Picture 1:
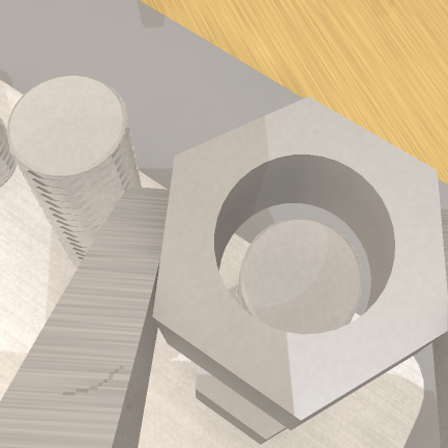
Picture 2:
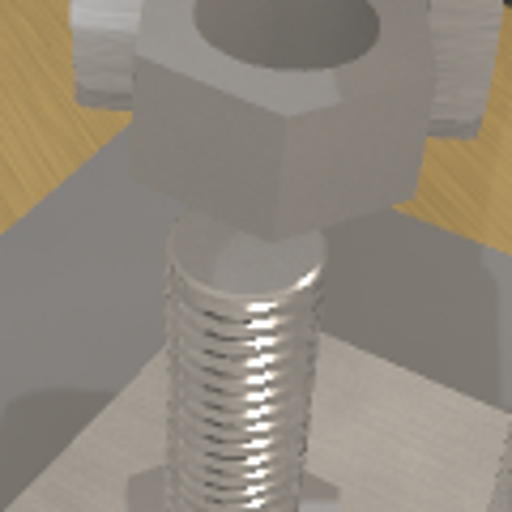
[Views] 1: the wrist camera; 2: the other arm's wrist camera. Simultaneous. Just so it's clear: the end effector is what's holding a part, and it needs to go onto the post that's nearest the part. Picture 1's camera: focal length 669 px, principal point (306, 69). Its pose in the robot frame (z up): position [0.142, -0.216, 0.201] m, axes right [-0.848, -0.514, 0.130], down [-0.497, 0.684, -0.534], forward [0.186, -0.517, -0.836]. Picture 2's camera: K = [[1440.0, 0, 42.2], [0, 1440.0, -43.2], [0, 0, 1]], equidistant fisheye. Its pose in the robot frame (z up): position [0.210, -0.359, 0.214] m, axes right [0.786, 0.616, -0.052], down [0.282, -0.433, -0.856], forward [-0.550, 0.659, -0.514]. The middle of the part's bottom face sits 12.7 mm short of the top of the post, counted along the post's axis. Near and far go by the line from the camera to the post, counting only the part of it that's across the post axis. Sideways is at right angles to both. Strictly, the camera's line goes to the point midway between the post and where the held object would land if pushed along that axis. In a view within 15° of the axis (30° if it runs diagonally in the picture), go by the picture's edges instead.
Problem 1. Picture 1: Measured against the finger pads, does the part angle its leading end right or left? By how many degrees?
0 degrees
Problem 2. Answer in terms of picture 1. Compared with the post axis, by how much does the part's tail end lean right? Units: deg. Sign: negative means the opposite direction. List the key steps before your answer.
Leading end at (295, 276)
10 mm back along its center line: (301, 255)
If it were straight, that would be at (304, 253)
The difference has a component of 3.0 px left
At about 8.16 px/mm, that's 3.0 / 8.16 = 0.4 mm
Its tail end leans asin(0.4 / 10) = 2° that way, so its leading end points right
Answer: -2
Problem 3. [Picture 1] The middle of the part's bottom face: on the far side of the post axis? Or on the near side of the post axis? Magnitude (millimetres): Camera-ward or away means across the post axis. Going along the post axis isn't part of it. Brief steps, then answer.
Picture 1: leading end at (295, 276), post at (302, 276)
Picture 2: leading end at (273, 141), post at (247, 242)
Let g be the gap along the axis, d the offset away from picture 1's camera, and s the offset to the right in picture 1
s ≈ -0.9 mm
In picture 1 it looks -0.4 mm out along the axis: 0.29 g + 0.96 d + 0.01 s = -0.4
In picture 2 it looks 11.8 mm out along the axis: 0.74 g - 0.62 d + 0.25 s = 11.8
Solving: g = 12.7 mm, d = -4.2 mm
Answer: 4.2 mm to the near side
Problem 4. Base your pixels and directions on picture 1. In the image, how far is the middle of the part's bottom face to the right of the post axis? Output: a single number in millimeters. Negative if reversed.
-0.9
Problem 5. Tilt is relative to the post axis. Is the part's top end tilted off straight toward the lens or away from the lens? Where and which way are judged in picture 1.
Toward the lens, 2 degrees.
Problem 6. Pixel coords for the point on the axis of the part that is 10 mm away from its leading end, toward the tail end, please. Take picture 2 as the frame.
(281, 70)
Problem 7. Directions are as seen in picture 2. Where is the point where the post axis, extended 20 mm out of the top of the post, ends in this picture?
(253, 109)
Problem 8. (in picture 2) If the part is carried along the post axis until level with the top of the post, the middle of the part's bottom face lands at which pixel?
(268, 222)
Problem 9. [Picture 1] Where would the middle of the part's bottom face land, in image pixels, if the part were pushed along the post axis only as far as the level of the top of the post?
(285, 299)
